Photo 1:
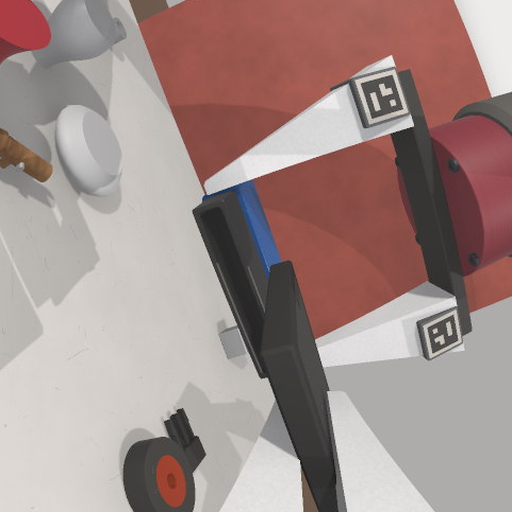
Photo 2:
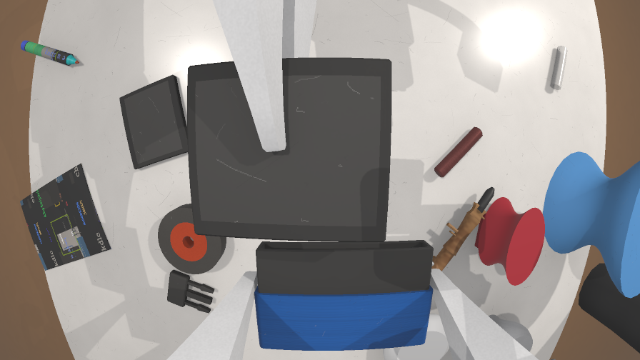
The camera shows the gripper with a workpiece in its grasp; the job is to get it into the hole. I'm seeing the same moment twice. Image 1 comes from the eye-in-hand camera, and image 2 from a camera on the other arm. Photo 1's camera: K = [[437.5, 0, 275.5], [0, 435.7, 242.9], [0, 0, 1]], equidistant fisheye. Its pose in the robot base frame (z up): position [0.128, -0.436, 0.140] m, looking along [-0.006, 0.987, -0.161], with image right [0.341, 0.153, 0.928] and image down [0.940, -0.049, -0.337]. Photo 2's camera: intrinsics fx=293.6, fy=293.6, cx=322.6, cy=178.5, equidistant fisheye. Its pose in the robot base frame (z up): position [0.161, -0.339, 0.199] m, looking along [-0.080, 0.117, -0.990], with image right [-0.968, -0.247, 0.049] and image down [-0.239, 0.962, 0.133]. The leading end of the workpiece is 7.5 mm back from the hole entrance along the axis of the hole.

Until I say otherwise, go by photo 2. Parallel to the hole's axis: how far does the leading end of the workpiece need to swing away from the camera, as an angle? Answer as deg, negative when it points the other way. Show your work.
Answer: Leading end at [286, 237]
50 mm back along its center line: [285, 61]
If it were straight, that would be at [286, 65]
The difference has a component of 5.8 px nearer to the camera
At about 1.14 px/mm, that's 5.8 / 1.14 = 5.1 mm
Its tail end leans asin(5.1 / 50) = 6° that way, so its leading end points further from the camera
So: -6
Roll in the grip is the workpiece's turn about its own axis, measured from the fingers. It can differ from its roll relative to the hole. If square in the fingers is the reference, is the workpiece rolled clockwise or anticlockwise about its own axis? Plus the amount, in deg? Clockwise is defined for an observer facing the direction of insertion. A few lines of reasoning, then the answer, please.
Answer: Across its leading end, its midline runs from [200, 232] to [382, 238]
Square in the fingers, that would run from [212, 224] to [382, 249]
So it's rolled about 16° anticlockwise
So: Anticlockwise, 16°
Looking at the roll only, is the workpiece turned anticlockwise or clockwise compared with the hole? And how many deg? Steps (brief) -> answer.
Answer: Across its leading end, its midline runs from [200, 232] to [382, 238]
Matched to the hole, that would run from [198, 233] to [381, 237]
So it's rolled about 2° clockwise
So: Clockwise, 2°
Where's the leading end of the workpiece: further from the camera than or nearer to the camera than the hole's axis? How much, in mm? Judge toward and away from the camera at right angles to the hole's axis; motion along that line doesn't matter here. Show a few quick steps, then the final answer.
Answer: Photo 2: leading end at [286, 237], hole at [345, 246]
Photo 1: leading end at [306, 348], hole at [242, 297]
Let g be the gap along the axis, d the offset away from photo 2's camera, and s the offset to the right in photo 2
s ≈ -18.8 mm
In photo 2 it looks 2.1 mm out along the axis: 0.95 g + 0.3 d + 0.03 s = 2.1
In photo 1 it looks 23.9 mm across the axis (right is positive): -0.72 d - 0.69 s = 23.9
Solving: g = 7.6 mm, d = -15.2 mm
So: Nearer, 15.2 mm
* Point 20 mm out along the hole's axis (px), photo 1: [228, 327]
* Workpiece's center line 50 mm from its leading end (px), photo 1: [315, 464]
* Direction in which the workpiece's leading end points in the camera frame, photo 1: [0.02, -0.26, 0.97]
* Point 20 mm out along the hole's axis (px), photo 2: [346, 189]
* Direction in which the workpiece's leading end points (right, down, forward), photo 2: [-0.01, 0.98, 0.18]
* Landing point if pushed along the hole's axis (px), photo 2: [287, 261]
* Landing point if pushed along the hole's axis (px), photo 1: [307, 336]
